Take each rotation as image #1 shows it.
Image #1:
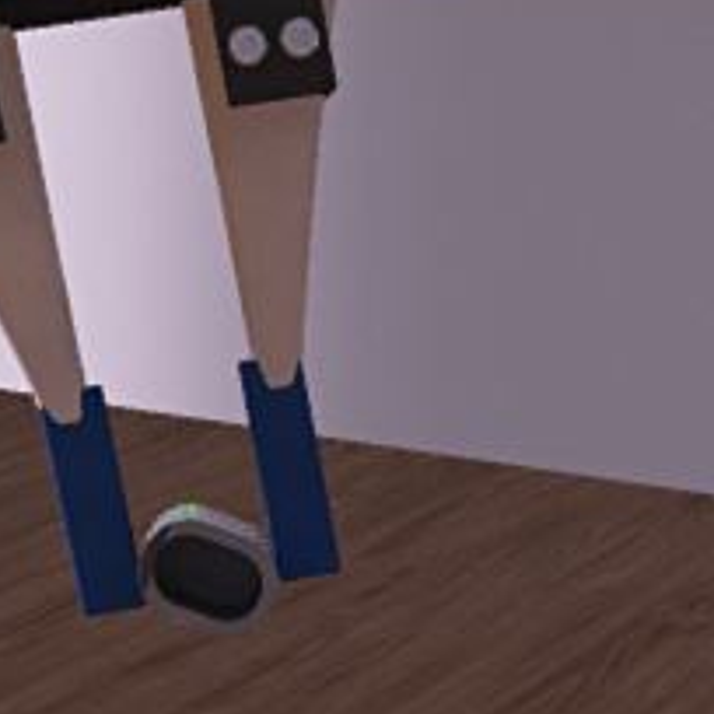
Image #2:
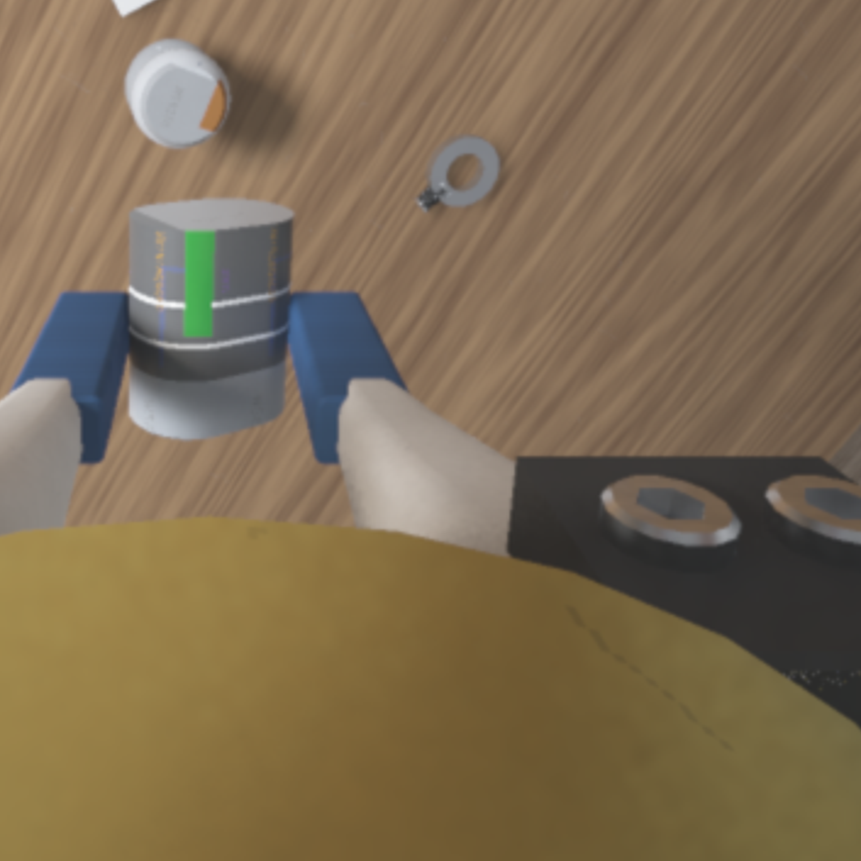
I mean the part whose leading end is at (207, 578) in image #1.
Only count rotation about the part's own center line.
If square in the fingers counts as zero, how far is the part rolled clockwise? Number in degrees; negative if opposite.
+31
